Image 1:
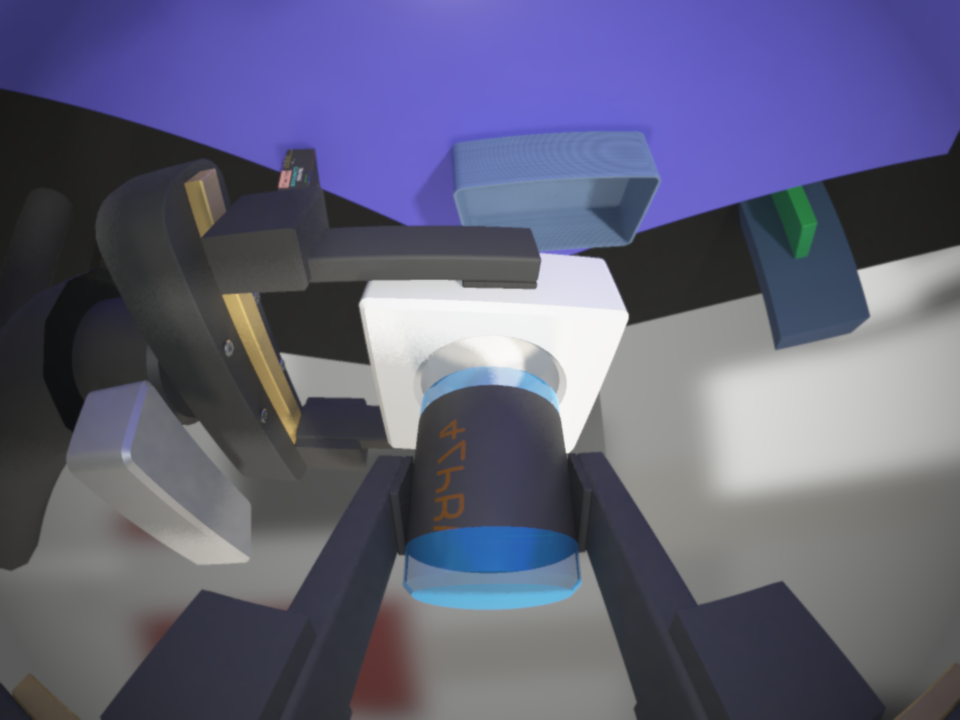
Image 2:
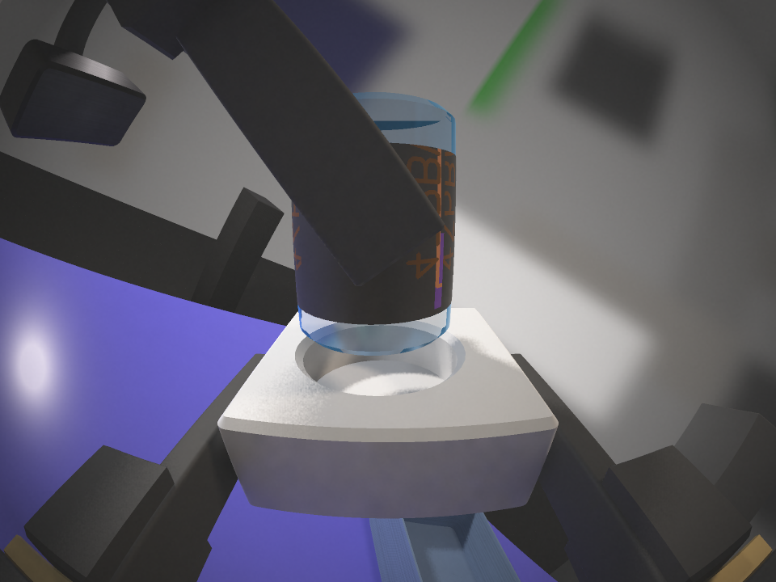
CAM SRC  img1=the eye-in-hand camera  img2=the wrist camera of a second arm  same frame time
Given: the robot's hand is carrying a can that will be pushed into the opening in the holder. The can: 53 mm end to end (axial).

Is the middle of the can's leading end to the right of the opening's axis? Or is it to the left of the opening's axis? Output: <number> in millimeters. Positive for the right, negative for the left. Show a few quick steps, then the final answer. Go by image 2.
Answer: Leading end at [374, 324], opening at [380, 347]
Gap along the axis ≈ 6.8 mm
Pushed straight in, it lands at [375, 347]
Its miss has a component of 4.8 px to the left
Scale that way ≈ 3.72 px/mm
Offset = 4.8 / 3.72 = 1.3 mm
=> -1.3
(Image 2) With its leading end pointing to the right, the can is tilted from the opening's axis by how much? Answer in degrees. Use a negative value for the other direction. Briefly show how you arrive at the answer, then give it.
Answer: Leading end at [374, 324]
50 mm back along its center line: [373, 126]
If it were straight, that would be at [373, 126]
The difference has a component of 0.2 px to the left
At about 4.2 px/mm, that's 0.2 / 4.2 = 0.0 mm
Its tail end leans asin(0.0 / 50) = 0° that way
=> 0
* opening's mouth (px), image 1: [490, 392]
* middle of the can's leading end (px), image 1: [489, 407]
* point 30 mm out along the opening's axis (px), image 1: [491, 484]
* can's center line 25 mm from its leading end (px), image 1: [491, 488]
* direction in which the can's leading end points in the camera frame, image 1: [0.00, -0.72, 0.70]
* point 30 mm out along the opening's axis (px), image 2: [379, 235]
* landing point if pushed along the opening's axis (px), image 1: [489, 389]
